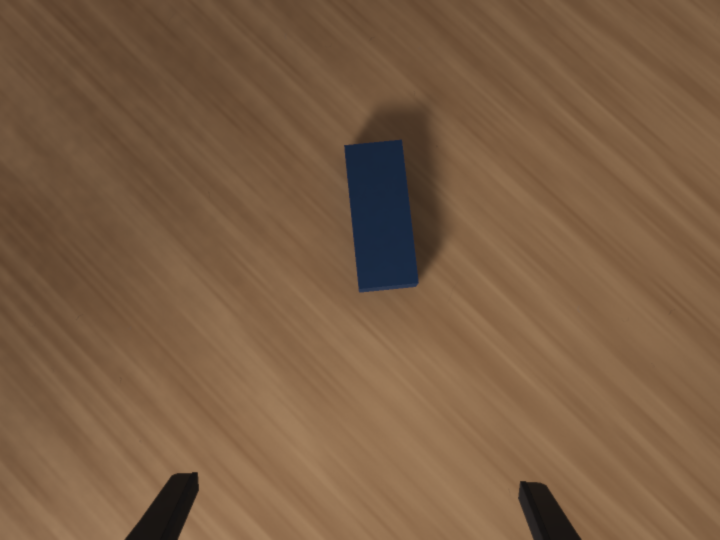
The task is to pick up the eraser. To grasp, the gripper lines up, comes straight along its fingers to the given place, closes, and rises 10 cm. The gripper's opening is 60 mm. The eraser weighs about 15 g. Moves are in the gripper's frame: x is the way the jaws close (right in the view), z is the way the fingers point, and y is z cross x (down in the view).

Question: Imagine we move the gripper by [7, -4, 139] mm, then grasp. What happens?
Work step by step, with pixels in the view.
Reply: Open fingertips: [306, 261] and [453, 265]
Their height above the table: 7 mm
Way in: clear.
The fingers overlap it by 8 mm from their tips.
Width at the pads: 24 mm
Once gripped, the pads press on it about 5° from head-on.
Weight: about 15 g
Center of mass: [380, 216]
The pads can hold that.
Answer: It's held firmly, and lifts cleanly.

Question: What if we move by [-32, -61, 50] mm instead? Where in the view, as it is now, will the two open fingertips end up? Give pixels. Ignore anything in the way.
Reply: [109, 127] and [359, 133]
